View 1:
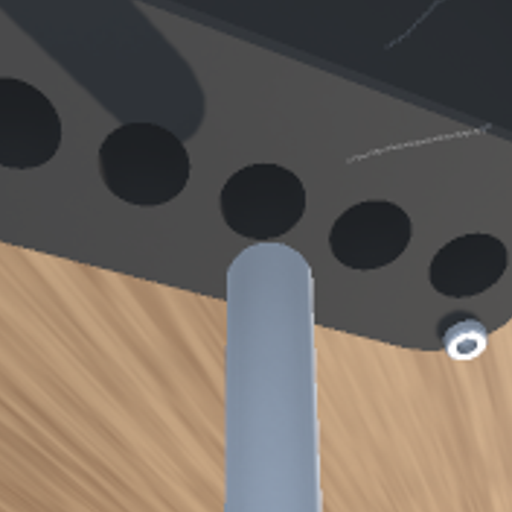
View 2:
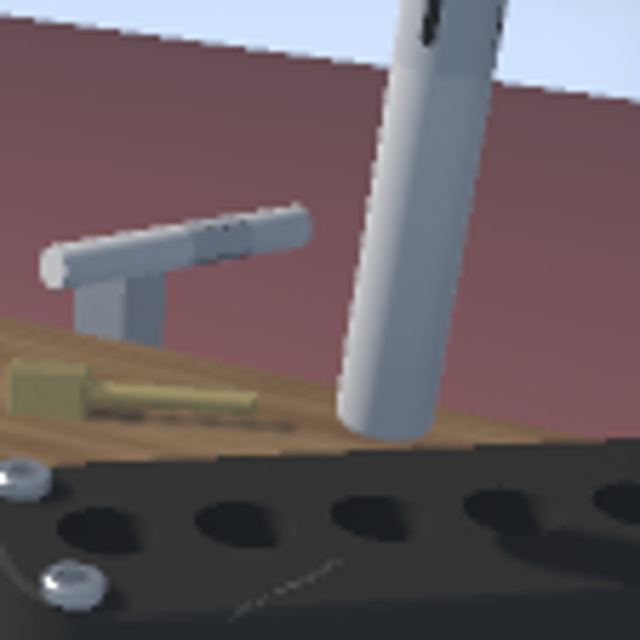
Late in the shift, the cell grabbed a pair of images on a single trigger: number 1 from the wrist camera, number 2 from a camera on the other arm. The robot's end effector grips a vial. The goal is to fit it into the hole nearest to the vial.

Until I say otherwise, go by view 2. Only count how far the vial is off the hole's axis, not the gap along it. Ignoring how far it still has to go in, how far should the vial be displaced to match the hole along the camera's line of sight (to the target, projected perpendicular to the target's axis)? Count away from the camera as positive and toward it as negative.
-1 mm
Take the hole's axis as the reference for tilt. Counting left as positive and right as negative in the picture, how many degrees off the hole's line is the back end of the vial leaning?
-2°
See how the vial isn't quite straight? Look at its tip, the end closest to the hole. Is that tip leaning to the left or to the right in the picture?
Left
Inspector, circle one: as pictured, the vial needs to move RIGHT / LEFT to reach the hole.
Right
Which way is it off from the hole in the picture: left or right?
Left
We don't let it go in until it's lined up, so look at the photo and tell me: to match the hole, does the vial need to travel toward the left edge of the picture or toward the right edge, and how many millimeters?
Toward the right edge, 1 mm
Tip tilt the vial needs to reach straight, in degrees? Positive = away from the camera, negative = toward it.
+2°
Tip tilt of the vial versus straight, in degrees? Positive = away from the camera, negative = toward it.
-2°
